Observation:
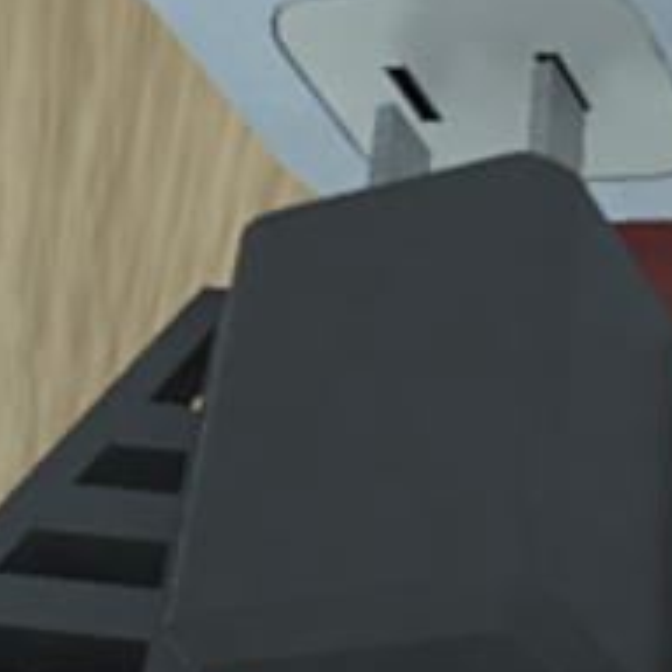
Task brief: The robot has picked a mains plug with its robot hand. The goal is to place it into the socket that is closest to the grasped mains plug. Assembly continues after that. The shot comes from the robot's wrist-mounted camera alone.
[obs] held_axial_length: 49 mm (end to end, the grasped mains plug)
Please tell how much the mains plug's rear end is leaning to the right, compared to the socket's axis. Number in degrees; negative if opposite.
9
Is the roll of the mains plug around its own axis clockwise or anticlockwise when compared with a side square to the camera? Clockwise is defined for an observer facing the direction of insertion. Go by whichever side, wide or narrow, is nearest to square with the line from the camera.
anticlockwise
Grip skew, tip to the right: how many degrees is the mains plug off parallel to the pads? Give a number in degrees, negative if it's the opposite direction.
0
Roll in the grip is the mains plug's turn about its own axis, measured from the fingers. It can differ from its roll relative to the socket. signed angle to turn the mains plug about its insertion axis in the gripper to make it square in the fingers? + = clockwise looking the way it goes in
+28°
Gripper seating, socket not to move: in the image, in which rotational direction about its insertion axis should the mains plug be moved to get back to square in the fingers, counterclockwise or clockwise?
Clockwise
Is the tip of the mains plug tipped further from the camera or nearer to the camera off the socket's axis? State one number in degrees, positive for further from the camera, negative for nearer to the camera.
8
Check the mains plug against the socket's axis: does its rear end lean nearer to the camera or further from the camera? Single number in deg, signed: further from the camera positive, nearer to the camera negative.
-8
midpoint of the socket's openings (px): (486, 88)
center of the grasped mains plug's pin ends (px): (481, 106)
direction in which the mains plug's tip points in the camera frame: [0.12, -0.78, 0.61]
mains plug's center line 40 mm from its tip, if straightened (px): (320, 599)
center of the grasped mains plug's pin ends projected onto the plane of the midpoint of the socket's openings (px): (486, 89)
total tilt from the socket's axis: 12°
